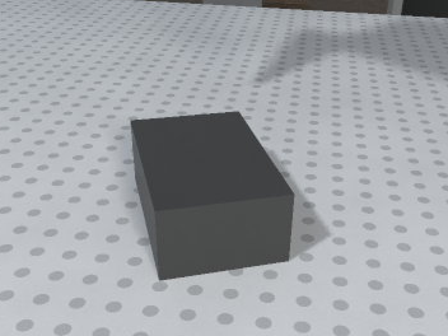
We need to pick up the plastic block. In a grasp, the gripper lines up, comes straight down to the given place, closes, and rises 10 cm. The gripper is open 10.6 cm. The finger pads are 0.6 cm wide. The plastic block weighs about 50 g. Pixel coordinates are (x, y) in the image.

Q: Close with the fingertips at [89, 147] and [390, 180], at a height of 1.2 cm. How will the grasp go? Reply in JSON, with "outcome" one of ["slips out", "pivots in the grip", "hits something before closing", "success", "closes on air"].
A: {"outcome": "success"}
